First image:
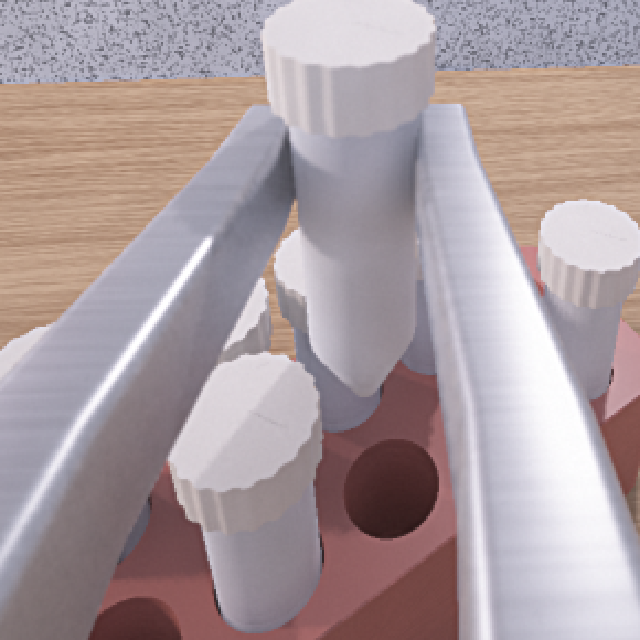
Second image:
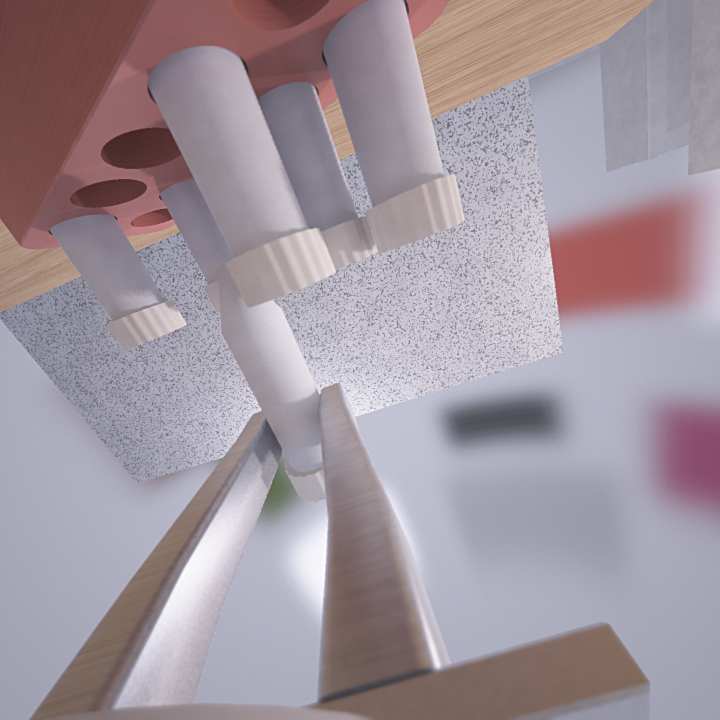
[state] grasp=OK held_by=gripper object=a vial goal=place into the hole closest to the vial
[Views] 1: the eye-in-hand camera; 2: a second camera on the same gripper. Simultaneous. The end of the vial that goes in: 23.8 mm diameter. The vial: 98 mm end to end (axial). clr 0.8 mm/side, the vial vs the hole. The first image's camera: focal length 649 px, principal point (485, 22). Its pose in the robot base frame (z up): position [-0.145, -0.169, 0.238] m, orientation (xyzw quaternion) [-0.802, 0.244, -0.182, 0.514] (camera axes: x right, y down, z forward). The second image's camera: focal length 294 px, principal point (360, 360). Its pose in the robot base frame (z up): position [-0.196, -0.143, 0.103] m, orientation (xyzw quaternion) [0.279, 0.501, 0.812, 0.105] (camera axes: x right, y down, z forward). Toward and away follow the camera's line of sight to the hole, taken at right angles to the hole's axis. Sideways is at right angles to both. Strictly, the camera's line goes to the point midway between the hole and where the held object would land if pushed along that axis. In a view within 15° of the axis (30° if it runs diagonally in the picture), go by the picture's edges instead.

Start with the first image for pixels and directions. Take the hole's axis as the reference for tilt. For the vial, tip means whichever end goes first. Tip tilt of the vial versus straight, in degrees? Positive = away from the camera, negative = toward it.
+3°

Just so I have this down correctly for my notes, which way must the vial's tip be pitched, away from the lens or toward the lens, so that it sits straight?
Toward

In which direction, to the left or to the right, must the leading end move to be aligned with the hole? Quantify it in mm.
right, 5.6 mm

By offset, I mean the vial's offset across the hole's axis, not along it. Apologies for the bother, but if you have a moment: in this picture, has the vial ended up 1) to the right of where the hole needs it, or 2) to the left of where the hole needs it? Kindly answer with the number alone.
2

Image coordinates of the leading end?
(365, 385)

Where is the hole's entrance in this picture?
(391, 485)

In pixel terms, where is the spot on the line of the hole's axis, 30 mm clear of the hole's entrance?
(389, 410)

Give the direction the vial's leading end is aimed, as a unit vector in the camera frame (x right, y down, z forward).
[-0.06, 0.89, 0.45]

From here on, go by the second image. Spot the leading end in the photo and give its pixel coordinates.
(225, 265)

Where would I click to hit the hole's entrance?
(147, 150)

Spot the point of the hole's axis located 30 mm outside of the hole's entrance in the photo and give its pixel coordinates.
(198, 245)

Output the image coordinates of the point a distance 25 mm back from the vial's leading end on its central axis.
(256, 329)

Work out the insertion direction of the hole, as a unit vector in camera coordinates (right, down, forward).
[-0.35, -0.87, -0.34]

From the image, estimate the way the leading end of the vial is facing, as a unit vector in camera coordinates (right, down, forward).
[-0.34, -0.89, -0.30]

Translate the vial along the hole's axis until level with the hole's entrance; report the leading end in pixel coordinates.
(162, 143)

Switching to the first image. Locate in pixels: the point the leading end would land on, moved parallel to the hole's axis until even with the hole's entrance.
(370, 486)
